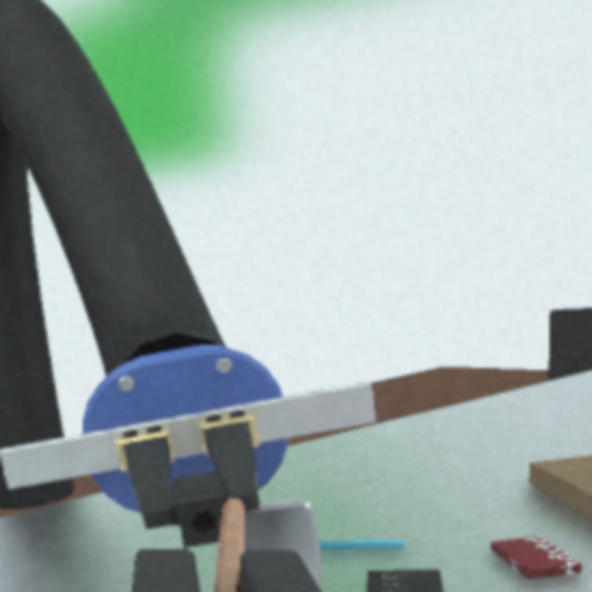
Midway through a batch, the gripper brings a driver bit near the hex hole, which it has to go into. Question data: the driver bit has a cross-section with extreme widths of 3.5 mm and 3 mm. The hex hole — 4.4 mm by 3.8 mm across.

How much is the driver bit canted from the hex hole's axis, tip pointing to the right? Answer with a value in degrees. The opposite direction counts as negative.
7.6
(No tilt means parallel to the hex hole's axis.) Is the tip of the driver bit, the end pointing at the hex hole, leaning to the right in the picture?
Yes
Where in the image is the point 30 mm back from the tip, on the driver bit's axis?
(228,583)
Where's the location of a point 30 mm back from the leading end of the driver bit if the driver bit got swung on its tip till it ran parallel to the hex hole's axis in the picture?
(258,567)
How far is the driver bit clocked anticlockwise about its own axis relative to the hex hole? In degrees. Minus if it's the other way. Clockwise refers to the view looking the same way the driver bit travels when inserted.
-11.3
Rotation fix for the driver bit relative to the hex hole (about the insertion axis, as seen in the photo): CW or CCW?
CCW
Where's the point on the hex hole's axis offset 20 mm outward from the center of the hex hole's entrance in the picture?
(212,560)
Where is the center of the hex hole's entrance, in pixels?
(204,522)
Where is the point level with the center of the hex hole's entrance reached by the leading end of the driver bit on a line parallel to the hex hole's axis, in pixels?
(232,503)
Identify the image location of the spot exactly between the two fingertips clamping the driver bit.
(216,587)
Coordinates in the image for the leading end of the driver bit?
(233,507)
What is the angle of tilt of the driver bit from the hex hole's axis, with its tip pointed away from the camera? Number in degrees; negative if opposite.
-2.0
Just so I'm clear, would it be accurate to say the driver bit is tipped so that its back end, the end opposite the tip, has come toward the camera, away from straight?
No
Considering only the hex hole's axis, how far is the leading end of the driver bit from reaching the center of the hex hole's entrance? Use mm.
2 mm
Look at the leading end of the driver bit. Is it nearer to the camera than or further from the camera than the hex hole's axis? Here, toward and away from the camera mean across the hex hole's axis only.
nearer
